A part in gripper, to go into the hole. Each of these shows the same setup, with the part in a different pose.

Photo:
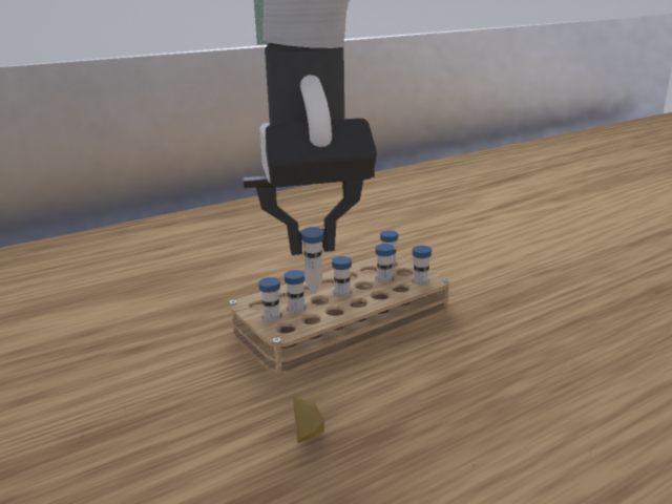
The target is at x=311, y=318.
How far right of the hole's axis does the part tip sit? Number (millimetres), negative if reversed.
3.3
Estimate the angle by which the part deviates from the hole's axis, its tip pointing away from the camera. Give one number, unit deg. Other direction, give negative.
7
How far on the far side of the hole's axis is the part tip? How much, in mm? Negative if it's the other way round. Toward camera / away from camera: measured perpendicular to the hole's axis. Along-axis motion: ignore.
5.1
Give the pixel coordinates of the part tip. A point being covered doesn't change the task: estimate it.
x=313, y=293
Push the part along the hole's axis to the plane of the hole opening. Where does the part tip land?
x=314, y=315

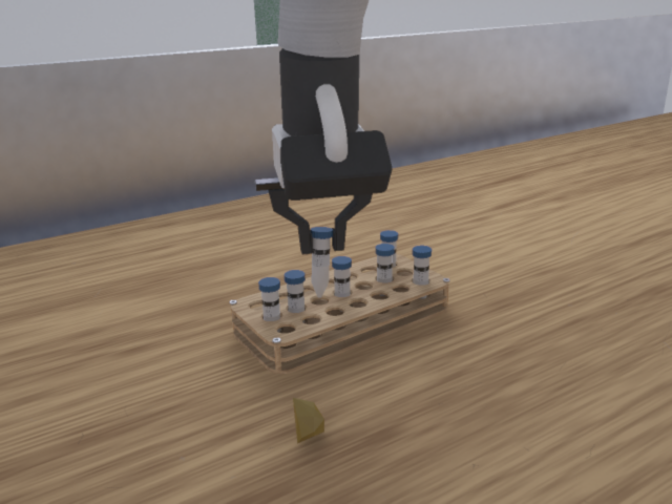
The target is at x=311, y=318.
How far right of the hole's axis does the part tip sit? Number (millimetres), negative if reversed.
7.9
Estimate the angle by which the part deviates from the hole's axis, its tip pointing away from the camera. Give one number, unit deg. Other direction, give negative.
-7
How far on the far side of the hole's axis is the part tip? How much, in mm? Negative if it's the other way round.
1.0
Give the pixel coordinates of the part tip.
x=319, y=297
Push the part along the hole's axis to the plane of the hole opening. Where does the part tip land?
x=320, y=317

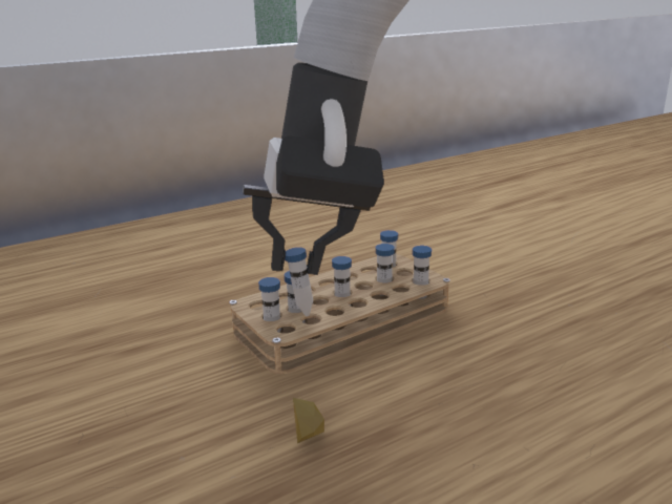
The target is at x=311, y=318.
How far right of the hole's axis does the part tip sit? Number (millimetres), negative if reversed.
-2.9
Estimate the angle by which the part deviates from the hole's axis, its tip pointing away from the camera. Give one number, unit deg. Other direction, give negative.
-2
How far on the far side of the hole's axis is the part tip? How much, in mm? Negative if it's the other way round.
-2.8
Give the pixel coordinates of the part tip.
x=307, y=315
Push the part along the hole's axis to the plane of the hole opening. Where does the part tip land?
x=307, y=320

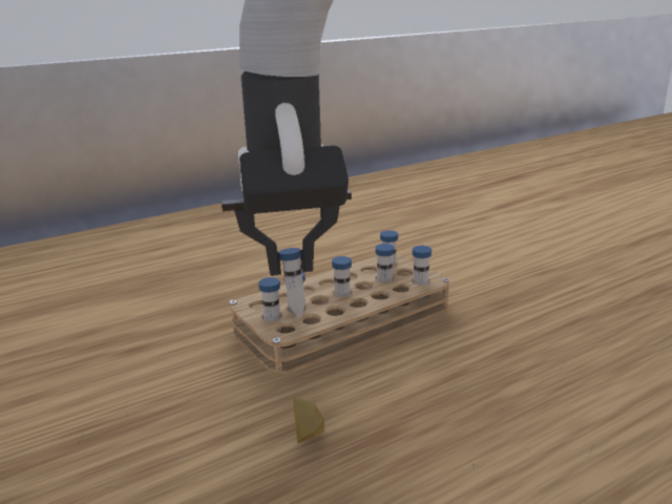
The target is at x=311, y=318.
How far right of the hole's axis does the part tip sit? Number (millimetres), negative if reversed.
-9.8
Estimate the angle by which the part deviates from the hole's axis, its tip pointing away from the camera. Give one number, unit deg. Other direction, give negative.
-7
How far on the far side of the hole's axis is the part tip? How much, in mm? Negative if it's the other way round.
-2.1
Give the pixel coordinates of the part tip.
x=299, y=317
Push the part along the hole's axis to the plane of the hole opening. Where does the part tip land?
x=299, y=320
